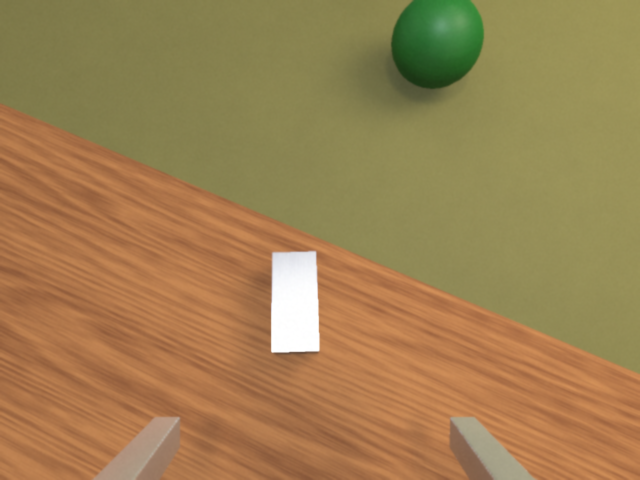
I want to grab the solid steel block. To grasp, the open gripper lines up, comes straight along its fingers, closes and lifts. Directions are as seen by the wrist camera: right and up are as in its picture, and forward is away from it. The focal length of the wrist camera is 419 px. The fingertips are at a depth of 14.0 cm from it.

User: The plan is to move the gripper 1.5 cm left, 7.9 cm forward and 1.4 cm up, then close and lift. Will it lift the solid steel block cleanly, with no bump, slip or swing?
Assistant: Yes.

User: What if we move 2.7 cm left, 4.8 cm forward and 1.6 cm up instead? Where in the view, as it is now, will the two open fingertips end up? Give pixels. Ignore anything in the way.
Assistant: [155, 348] and [356, 348]
